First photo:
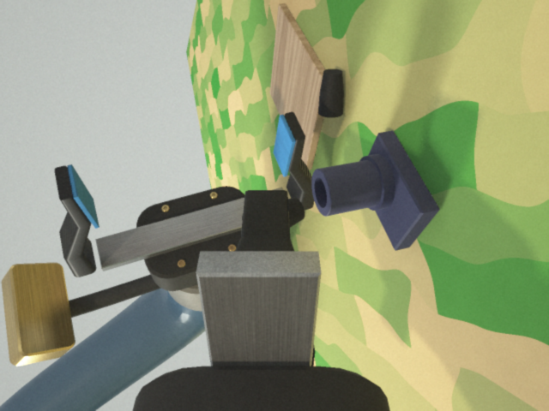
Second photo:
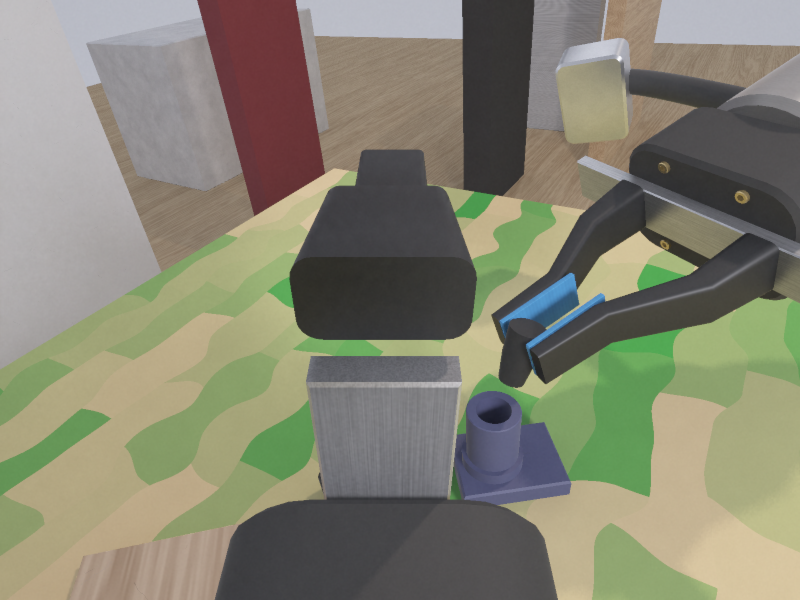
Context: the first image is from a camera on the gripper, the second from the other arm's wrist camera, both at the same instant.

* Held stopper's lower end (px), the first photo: (297,208)
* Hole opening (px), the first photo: (320,192)
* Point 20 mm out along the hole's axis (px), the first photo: (279,200)
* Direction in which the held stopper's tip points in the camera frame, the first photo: [0.84, -0.34, 0.43]
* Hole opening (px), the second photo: (493,410)
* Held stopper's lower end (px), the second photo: (511,379)
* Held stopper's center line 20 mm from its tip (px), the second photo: (525,337)
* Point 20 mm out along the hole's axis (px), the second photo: (495,374)
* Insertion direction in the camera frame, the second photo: [0.08, 0.81, 0.58]
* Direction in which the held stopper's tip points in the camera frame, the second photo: [-0.17, 0.87, 0.47]
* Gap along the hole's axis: 14.0 mm
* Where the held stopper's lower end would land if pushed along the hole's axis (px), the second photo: (509,403)
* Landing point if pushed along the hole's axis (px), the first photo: (327,203)

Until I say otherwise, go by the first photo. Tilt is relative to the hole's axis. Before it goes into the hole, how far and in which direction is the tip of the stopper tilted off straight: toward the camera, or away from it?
12° away from the camera

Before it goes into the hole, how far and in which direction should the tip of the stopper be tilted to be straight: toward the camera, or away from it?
12° toward the camera

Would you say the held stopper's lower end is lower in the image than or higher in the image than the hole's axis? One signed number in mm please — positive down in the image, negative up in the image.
5.2

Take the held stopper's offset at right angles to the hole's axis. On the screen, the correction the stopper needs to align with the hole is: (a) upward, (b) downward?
(a) upward

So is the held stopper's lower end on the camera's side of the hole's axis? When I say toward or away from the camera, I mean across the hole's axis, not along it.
Yes

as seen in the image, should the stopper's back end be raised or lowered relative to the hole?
it should be raised.

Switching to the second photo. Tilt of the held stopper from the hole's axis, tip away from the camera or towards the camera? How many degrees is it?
Towards, 10 degrees
